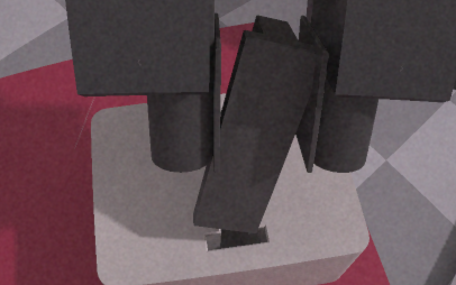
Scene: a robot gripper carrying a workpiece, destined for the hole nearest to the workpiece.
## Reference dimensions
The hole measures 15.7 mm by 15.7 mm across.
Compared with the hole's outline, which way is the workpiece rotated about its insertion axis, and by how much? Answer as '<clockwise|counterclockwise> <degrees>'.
clockwise 8
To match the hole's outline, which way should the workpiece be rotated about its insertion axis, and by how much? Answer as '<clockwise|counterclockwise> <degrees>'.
counterclockwise 8
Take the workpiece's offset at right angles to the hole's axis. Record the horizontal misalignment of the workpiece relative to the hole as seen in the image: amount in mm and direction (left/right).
3 mm left
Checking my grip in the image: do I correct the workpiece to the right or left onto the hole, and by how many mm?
Right, 3 mm
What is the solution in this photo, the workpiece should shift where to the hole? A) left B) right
B
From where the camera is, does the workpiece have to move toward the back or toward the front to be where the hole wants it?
back
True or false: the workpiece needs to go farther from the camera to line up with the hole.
True
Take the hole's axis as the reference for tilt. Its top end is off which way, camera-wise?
Away from the camera.
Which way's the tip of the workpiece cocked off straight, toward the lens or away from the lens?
Toward
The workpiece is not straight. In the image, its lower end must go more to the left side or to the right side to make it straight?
right
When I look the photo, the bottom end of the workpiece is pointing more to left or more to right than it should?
left
